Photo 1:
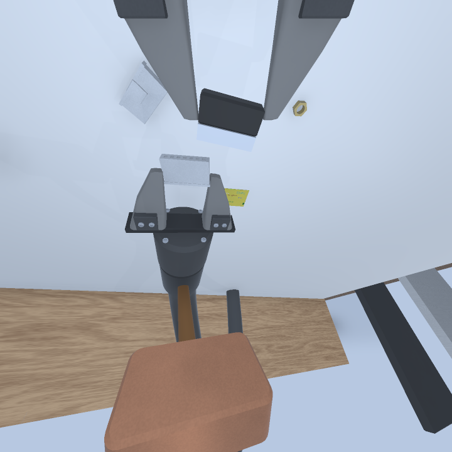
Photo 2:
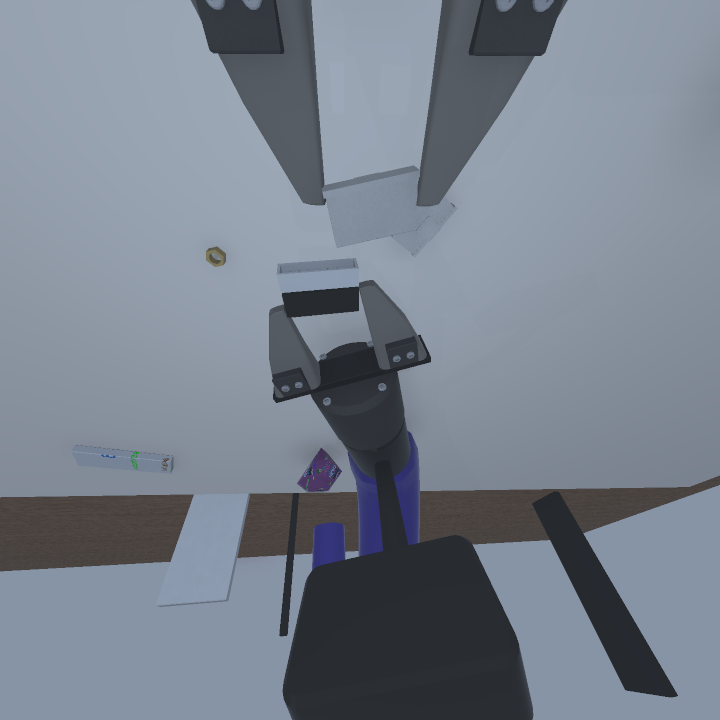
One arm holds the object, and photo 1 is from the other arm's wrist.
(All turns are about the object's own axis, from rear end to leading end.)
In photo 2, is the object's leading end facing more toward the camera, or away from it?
Away

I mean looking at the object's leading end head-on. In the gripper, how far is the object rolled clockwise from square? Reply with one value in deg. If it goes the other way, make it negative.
10.7

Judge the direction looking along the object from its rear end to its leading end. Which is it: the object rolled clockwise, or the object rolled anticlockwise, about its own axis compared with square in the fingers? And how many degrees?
10.7° anticlockwise

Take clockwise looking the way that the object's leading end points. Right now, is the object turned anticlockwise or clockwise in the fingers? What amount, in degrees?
10.7° anticlockwise
